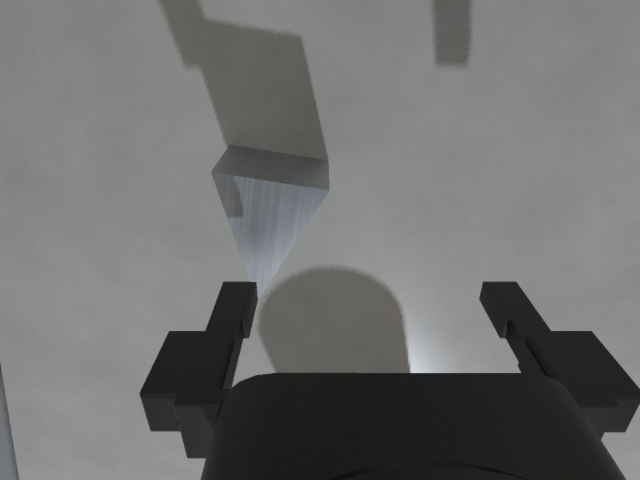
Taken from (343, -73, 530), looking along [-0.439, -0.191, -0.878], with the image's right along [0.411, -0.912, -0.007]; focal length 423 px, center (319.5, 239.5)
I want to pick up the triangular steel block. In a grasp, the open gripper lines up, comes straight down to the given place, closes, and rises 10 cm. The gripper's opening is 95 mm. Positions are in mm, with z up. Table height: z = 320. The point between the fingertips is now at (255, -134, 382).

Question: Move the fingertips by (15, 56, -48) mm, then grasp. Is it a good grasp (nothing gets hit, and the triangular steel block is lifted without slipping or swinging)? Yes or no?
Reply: Yes

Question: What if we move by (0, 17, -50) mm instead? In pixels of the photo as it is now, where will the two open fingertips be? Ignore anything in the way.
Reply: (239, 223) and (421, 222)

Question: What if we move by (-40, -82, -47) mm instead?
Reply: (372, 340) and (531, 340)

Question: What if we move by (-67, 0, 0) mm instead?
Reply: (210, 391) and (402, 391)
